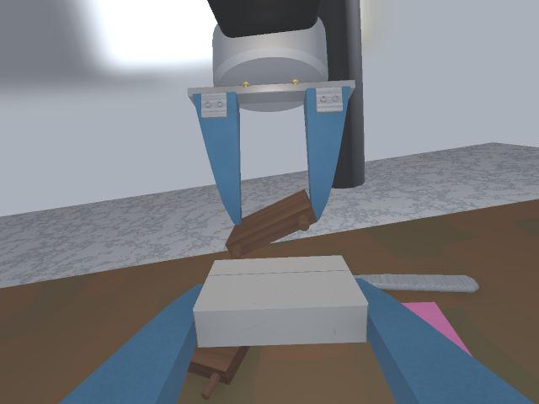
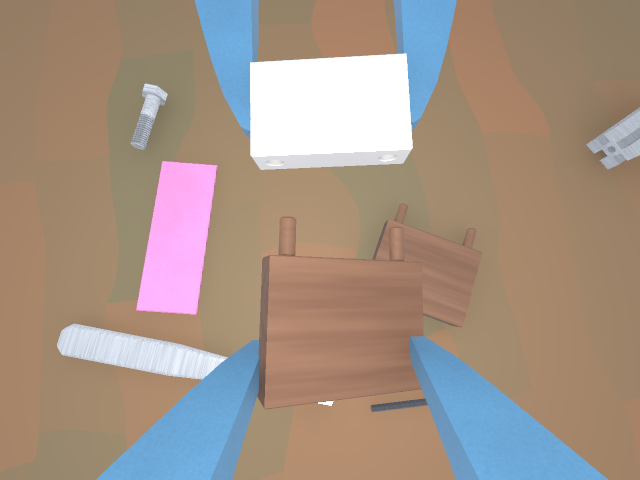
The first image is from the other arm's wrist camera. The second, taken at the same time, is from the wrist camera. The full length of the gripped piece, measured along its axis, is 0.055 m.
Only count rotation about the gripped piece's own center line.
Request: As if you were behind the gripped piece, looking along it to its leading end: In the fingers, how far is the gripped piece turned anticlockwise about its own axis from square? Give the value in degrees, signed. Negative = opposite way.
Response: -24
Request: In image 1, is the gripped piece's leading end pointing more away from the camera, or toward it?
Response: toward
